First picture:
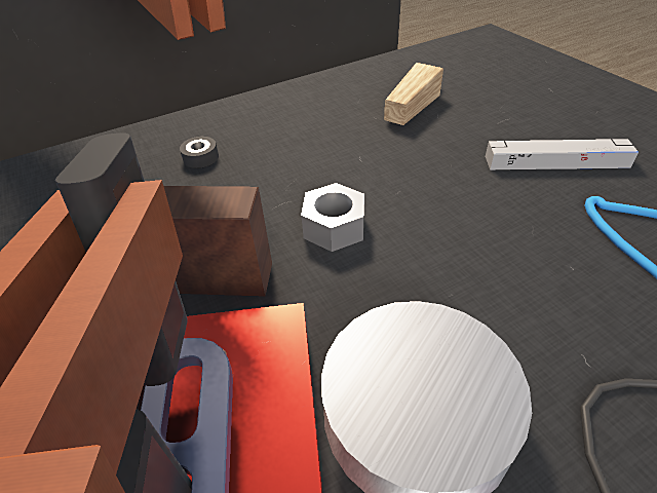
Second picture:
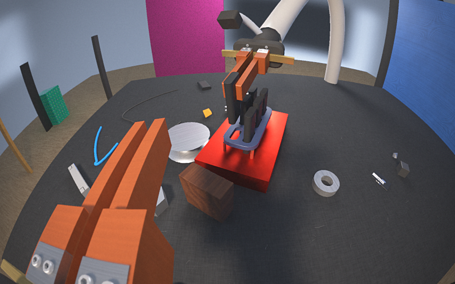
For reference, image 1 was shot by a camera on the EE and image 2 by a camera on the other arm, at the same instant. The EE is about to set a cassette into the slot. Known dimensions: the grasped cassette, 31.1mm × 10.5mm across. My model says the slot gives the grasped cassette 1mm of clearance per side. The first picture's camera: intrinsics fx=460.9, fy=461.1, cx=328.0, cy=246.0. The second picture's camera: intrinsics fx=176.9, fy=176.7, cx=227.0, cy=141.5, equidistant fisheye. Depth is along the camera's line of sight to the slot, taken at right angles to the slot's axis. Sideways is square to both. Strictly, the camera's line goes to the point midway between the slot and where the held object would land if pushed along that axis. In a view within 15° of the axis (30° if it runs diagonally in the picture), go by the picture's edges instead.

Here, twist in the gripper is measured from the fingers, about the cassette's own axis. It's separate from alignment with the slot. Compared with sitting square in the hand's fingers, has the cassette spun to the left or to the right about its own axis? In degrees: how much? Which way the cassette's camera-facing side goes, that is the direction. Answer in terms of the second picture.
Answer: 0.0°

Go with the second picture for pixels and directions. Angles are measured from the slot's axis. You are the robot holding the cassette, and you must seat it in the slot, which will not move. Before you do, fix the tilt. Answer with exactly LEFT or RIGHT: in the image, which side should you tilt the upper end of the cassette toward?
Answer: RIGHT

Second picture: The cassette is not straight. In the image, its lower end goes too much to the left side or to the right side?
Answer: right

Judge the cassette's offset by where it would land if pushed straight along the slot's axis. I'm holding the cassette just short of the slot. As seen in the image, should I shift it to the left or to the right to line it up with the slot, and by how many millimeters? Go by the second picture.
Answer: To the right, 2 mm

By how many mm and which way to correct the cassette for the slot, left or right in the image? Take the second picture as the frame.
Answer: 2 mm right

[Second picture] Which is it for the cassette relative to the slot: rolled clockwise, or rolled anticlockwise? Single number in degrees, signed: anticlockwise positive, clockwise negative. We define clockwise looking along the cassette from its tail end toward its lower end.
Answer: 0.0

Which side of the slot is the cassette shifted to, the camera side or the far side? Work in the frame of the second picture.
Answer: The camera side, 1 mm.

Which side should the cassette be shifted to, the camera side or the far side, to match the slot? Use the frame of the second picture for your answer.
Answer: The far side, 1 mm.

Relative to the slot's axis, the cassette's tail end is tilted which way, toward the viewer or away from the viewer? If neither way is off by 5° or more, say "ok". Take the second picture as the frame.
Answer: toward
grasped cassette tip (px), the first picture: (165, 347)
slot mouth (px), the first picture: (182, 396)
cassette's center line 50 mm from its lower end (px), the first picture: (116, 212)
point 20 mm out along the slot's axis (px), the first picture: (166, 367)
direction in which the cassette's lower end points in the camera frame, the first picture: [0.06, 0.83, 0.55]
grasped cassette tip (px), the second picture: (234, 117)
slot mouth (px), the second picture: (236, 133)
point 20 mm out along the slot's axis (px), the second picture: (236, 122)
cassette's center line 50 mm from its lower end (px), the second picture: (232, 88)
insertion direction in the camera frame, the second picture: [0.02, 0.78, 0.63]
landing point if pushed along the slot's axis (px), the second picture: (234, 133)
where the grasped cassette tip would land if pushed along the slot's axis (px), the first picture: (188, 391)
